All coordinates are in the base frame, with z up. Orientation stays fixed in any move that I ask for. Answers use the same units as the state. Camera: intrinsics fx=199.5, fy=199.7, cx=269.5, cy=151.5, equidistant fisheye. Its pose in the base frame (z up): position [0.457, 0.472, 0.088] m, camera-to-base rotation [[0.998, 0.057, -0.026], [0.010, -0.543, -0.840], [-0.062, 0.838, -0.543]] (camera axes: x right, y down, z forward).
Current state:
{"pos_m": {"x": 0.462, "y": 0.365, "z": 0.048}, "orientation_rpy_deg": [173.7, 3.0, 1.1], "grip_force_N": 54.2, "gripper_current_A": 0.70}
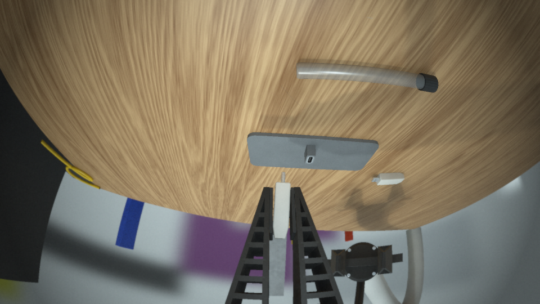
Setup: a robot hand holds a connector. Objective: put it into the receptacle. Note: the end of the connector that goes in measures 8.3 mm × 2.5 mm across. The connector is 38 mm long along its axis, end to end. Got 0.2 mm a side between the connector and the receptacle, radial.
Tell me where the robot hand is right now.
{"x": 0.462, "y": 0.365, "z": 0.048}
